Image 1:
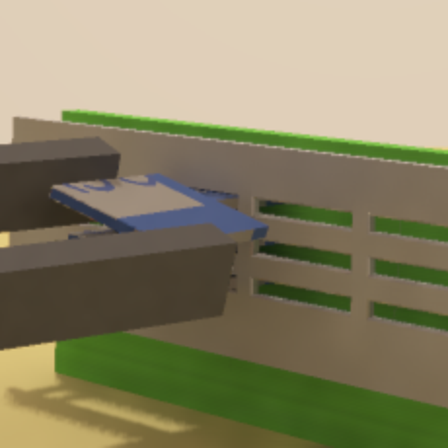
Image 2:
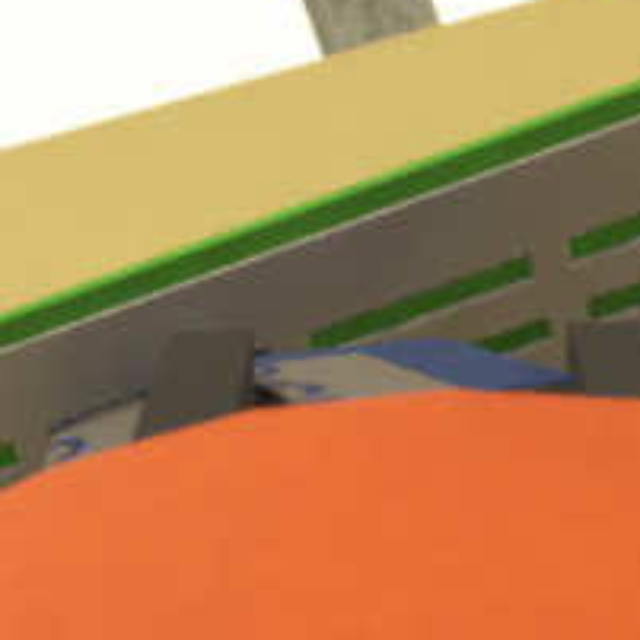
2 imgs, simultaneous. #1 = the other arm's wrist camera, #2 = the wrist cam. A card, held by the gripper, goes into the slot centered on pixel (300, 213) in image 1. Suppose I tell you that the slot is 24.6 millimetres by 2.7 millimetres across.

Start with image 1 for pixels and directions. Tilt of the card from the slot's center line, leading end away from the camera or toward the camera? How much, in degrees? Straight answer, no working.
away, 17 degrees
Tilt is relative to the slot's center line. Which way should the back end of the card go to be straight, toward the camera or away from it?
Away from the camera, by 17°.
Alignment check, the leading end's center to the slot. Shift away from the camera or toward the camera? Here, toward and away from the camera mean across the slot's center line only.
toward
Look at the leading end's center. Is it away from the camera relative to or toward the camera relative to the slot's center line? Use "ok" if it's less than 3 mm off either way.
away
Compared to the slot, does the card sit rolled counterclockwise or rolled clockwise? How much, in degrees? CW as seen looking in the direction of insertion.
clockwise, 18 degrees
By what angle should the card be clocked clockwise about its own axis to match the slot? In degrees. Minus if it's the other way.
-18
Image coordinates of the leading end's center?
(212, 204)
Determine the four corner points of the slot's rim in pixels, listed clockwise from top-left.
(253, 198), (350, 213), (350, 229), (252, 214)
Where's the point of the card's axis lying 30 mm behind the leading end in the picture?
(114, 219)
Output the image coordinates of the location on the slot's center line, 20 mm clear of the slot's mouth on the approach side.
(214, 224)
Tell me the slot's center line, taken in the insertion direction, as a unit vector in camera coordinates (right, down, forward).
[0.70, 0.08, 0.71]
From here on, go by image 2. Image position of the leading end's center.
(327, 358)
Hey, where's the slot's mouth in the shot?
(421, 307)
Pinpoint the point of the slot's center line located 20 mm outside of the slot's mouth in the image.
(445, 358)
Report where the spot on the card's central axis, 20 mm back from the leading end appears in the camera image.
(400, 386)
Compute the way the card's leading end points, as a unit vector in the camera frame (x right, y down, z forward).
[-0.37, -0.20, 0.91]
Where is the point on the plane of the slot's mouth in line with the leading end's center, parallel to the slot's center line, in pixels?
(320, 330)
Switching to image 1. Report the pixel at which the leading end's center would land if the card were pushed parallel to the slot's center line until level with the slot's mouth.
(258, 199)
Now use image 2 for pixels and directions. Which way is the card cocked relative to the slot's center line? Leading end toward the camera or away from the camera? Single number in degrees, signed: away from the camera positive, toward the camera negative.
2
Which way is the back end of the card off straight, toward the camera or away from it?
Toward the camera, by 2°.
